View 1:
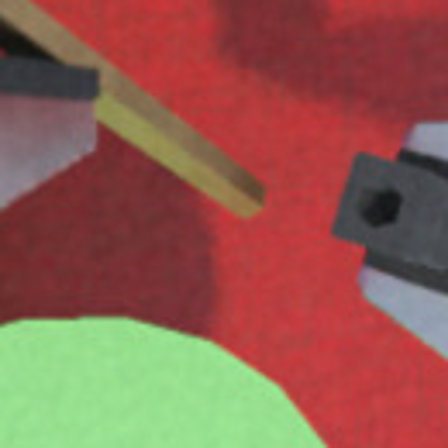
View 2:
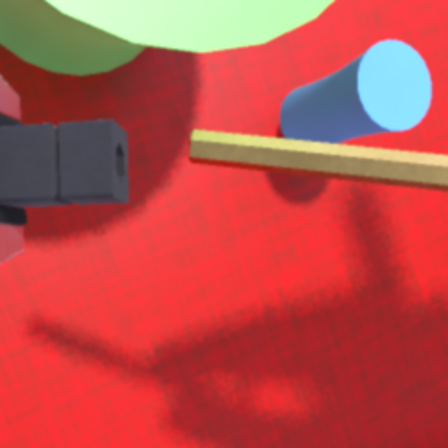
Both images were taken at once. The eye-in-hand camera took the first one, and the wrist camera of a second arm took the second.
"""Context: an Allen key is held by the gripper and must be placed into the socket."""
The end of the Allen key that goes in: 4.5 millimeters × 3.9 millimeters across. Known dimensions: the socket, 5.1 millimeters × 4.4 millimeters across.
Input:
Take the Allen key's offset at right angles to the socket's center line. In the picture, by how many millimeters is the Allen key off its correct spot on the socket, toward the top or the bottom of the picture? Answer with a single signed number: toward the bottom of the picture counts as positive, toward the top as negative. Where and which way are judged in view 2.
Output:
-2 mm
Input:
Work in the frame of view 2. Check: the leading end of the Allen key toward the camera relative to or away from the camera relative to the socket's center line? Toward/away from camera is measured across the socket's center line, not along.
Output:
Away
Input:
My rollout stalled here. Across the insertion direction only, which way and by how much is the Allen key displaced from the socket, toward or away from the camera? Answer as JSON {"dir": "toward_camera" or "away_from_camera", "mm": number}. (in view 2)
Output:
{"dir": "away_from_camera", "mm": 11}
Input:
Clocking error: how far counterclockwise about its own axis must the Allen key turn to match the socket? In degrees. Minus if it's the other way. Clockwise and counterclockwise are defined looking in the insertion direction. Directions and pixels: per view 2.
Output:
-15.7
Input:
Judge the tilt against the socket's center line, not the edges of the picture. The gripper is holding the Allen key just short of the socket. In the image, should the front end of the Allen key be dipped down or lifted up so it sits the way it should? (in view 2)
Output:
down
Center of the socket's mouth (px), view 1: (379, 204)
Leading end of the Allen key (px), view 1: (248, 198)
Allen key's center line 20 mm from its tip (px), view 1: (159, 132)
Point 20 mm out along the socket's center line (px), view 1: (301, 176)
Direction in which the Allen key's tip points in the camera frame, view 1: [0.30, 0.27, 0.91]
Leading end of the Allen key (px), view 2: (190, 146)
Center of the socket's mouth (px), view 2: (120, 162)
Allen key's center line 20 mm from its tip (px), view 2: (341, 162)
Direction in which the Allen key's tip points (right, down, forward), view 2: [-0.97, -0.14, 0.18]
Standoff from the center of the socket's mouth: 7 mm
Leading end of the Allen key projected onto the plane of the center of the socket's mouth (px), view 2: (137, 149)
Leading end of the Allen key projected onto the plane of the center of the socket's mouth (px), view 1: (278, 207)
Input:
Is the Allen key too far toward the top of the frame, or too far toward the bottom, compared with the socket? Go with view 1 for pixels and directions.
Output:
Too far toward the bottom
